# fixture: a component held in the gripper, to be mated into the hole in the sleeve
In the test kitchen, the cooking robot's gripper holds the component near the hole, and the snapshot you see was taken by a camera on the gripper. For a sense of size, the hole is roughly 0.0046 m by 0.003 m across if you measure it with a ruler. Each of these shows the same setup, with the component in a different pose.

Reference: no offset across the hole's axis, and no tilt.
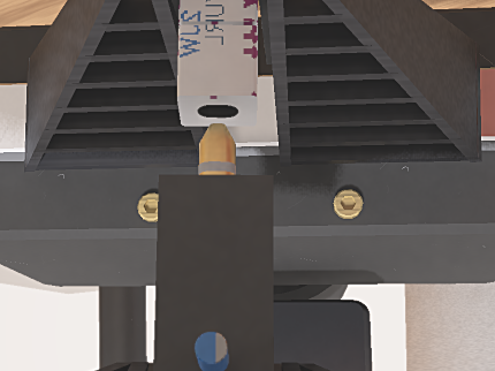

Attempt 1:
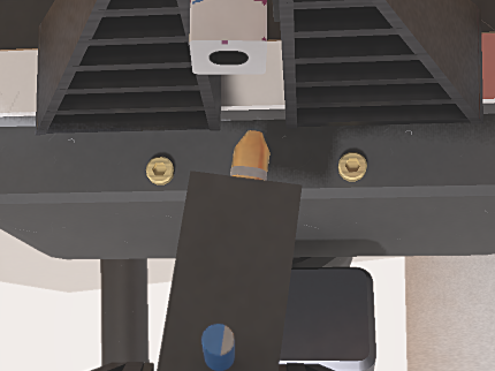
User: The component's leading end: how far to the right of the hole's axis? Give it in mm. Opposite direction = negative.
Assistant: 3.0
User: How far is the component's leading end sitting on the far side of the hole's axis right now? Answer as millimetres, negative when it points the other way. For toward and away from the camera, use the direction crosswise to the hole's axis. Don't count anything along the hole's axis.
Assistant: 0.2
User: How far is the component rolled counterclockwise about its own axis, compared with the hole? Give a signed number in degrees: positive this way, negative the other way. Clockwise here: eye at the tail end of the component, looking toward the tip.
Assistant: 0
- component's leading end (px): [254, 133]
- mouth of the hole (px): [228, 57]
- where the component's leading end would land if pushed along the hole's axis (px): [254, 59]

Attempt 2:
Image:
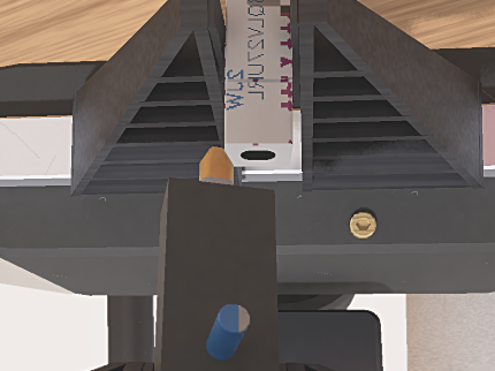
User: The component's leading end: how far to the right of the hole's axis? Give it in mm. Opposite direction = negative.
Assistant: -5.1
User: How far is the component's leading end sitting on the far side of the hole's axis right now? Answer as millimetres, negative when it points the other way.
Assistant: -8.2
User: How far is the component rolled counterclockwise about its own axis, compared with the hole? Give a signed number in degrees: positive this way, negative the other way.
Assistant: -12
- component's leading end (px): [216, 150]
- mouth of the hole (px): [258, 155]
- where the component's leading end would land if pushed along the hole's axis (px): [217, 125]

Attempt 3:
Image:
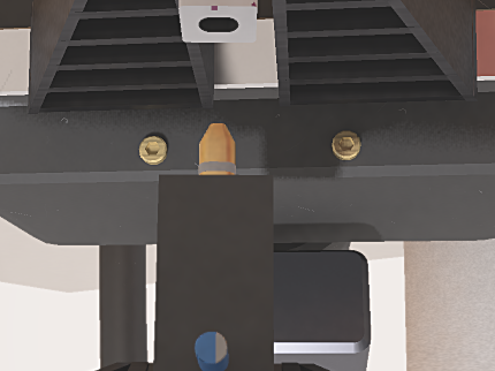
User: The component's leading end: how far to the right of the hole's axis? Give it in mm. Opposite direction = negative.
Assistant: 0.1
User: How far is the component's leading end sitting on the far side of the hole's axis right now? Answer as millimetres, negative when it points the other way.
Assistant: -0.1
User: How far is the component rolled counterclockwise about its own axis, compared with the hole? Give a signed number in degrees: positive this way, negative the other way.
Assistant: 0
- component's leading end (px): [217, 125]
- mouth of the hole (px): [218, 24]
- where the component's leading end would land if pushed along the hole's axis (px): [219, 24]
